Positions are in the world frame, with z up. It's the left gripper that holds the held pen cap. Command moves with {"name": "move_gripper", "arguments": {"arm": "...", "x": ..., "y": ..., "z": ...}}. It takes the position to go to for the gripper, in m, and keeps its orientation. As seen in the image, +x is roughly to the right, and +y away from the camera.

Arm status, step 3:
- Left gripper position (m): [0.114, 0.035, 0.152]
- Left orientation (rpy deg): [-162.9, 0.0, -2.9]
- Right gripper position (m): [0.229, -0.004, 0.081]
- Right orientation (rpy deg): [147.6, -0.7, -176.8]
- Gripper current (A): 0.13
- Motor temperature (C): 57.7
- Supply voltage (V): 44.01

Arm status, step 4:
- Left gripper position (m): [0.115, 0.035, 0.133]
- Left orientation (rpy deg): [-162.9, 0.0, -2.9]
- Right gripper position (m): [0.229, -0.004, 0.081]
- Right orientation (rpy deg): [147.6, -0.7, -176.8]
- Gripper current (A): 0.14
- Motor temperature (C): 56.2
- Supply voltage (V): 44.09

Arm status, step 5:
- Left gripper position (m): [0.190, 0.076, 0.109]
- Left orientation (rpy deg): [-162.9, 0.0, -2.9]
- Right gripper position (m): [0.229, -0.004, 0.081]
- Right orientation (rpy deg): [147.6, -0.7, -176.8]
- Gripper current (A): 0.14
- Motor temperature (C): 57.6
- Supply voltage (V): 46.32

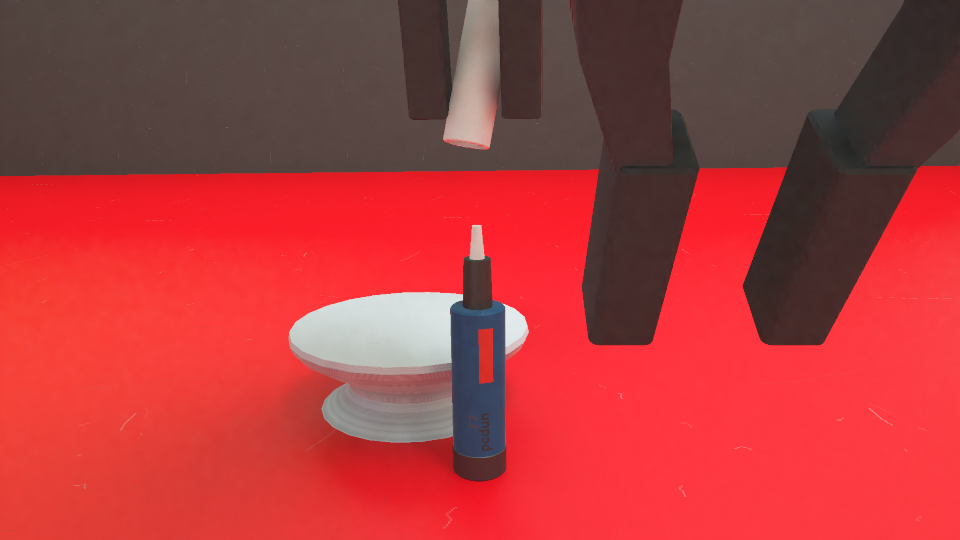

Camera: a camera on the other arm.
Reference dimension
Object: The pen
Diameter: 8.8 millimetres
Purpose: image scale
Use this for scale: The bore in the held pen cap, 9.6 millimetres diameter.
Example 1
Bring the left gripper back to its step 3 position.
{"name": "move_gripper", "arguments": {"arm": "left", "x": 0.114, "y": 0.035, "z": 0.152}}

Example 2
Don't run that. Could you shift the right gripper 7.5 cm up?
{"name": "move_gripper", "arguments": {"arm": "right", "x": 0.229, "y": -0.004, "z": 0.156}}
